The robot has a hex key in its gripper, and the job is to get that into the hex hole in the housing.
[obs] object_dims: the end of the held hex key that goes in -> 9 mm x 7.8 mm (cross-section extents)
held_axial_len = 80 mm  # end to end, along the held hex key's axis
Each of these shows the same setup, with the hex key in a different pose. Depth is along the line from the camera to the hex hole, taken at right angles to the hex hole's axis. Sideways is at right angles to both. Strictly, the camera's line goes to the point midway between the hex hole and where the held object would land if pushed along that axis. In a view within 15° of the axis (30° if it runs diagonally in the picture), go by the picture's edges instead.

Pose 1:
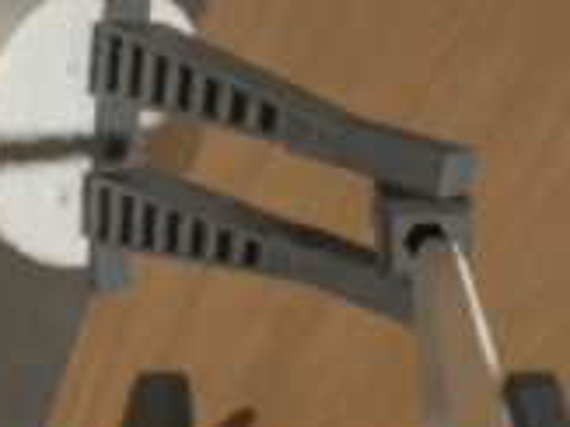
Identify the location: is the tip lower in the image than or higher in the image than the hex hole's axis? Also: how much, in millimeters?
1.4 mm higher
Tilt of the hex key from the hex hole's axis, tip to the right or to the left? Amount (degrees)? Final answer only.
3.6 degrees right
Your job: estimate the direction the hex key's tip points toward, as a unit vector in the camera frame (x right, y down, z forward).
[0.06, -0.31, 0.95]

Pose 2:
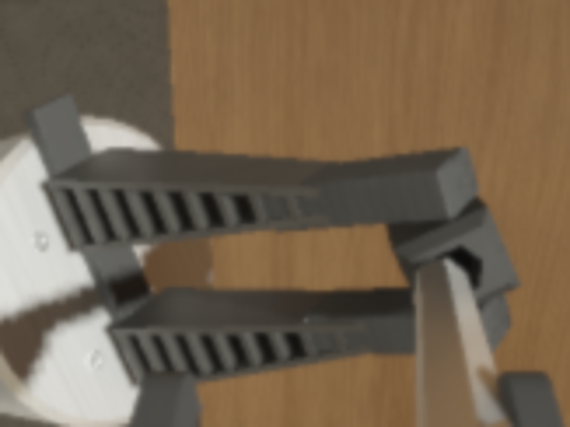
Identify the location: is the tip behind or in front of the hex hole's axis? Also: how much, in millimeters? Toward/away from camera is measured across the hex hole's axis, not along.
0.1 mm behind
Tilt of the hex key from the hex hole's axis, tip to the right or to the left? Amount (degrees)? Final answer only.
2.7 degrees right
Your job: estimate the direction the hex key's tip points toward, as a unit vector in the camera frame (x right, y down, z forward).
[0.08, -0.24, 0.97]
